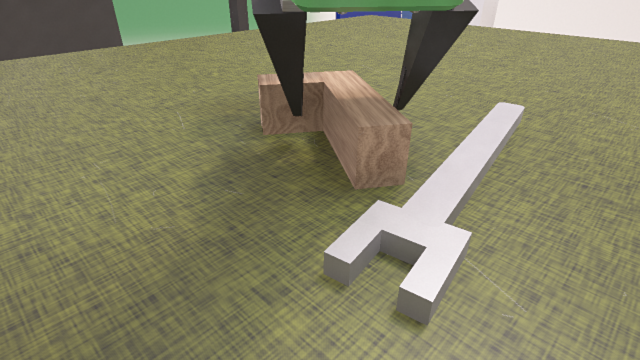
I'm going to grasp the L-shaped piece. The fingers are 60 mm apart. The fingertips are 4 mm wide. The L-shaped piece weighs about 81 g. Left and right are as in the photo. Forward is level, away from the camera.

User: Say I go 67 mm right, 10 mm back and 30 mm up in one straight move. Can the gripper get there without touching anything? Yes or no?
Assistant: No
